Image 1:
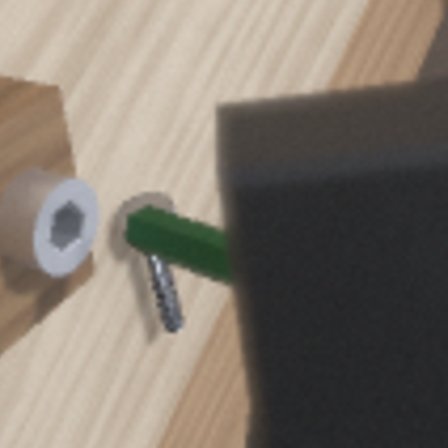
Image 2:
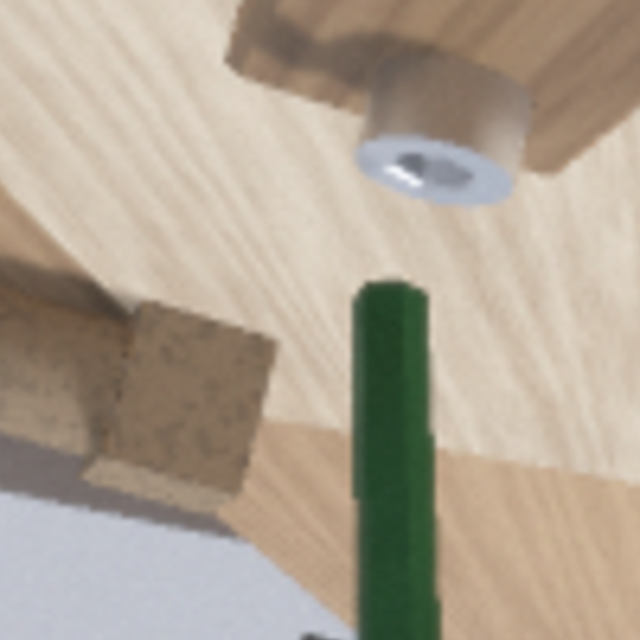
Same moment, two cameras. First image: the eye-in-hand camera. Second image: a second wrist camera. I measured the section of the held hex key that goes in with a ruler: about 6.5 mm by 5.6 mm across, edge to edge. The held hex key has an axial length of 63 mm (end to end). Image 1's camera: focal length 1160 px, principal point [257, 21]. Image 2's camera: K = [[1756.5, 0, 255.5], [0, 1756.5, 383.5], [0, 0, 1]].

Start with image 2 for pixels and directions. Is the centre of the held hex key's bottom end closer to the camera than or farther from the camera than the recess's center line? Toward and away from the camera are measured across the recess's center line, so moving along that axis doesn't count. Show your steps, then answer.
Image 2: tip at [389, 294], recess at [433, 173]
Image 1: tip at [141, 227], recess at [67, 226]
Let g be the gap along the axis, d the offset away from image 2's camera, and s the offset to the right in image 2
s ≈ -1.2 mm
In image 2 it looks 10.4 mm out along the axis: 0.93 g + 0.37 d = 10.4
In image 1 it looks -2.4 mm across the axis (down is positive): -0.8 d - 0.6 s = -2.4
Solving: g = 9.6 mm, d = 3.9 mm
So: Farther
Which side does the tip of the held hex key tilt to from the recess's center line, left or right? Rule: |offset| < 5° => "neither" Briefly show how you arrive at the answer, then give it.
Tip at [389, 294]
20 mm back along its center line: [395, 518]
If it were straight, that would be at [332, 527]
The difference has a component of 57.6 px right
At about 12.8 px/mm, that's 57.6 / 12.8 = 4.5 mm
Its back end leans asin(4.5 / 20) = 13° that way, so its tip points left
So: Left
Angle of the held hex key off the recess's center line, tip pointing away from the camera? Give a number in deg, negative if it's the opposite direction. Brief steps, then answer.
If it were straight, the held hex key would be seen about 73° from end-on
It's seen about 60° from end-on
Its back end leans 73 - 60 = 13° closer to the camera, so its tip points farther from the camera
So: 13
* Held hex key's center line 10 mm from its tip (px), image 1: [184, 243]
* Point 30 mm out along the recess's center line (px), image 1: [250, 276]
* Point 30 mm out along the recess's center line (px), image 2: [348, 526]
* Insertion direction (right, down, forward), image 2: [0.24, -0.94, 0.24]
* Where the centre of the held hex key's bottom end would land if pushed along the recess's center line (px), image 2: [415, 186]
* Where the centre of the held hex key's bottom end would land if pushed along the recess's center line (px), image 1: [87, 213]
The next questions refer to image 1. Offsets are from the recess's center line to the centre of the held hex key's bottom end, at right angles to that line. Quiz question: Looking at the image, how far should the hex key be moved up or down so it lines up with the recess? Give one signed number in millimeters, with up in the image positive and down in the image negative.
-2.4 mm
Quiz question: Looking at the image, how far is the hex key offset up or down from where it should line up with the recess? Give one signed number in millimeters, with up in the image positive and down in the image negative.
+2.4 mm
